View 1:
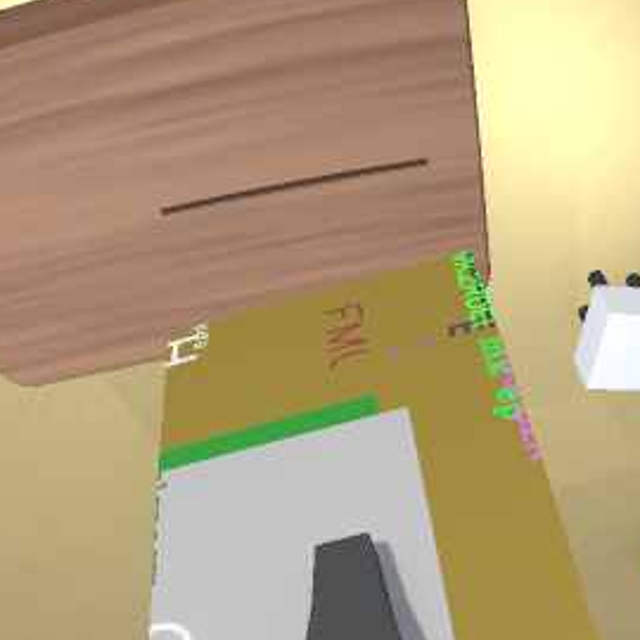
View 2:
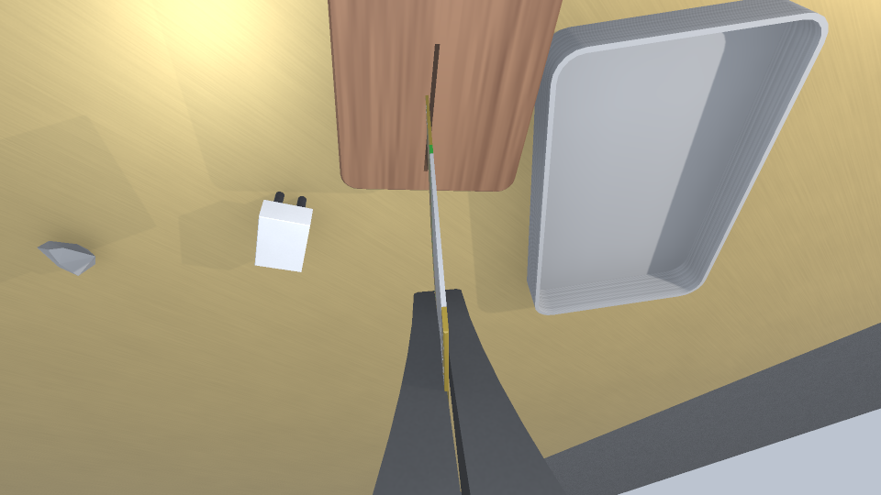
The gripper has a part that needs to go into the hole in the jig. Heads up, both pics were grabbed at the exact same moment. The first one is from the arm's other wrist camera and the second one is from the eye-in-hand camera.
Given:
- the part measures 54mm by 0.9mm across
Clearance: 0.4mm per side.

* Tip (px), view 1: x=316, y=293
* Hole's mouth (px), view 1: x=293, y=185
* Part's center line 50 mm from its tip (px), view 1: x=343, y=522
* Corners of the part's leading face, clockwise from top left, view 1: x=176, y=332, x=462, y=251, x=463, y=256, x=178, y=336
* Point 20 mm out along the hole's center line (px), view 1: x=297, y=234
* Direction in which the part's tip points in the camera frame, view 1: [-0.10, -0.73, 0.68]
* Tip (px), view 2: x=429, y=169
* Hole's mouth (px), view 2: x=430, y=114
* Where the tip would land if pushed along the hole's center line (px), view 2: x=422, y=119
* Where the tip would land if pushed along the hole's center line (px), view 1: x=306, y=197
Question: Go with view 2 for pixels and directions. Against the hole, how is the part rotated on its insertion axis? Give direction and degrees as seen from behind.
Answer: Anticlockwise 7°
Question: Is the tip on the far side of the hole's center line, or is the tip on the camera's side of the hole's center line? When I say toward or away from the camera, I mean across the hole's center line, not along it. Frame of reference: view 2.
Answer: Far side
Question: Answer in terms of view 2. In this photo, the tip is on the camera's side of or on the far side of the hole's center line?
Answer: Far side
